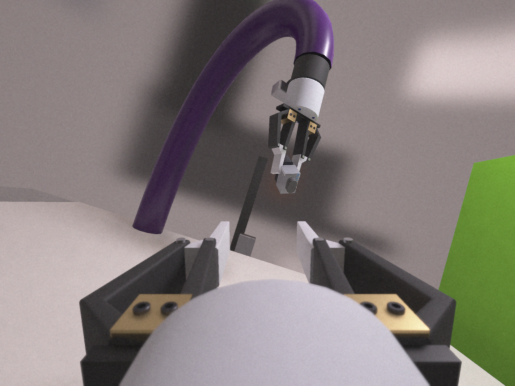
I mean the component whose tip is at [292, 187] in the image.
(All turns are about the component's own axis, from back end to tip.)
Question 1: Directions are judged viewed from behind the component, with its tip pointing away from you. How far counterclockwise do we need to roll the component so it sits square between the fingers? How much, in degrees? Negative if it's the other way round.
24
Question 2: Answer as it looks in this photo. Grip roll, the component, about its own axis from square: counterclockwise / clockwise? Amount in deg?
Counterclockwise, 24 degrees
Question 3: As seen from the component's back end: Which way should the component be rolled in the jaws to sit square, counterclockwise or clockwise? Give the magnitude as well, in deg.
Counterclockwise, 24 degrees
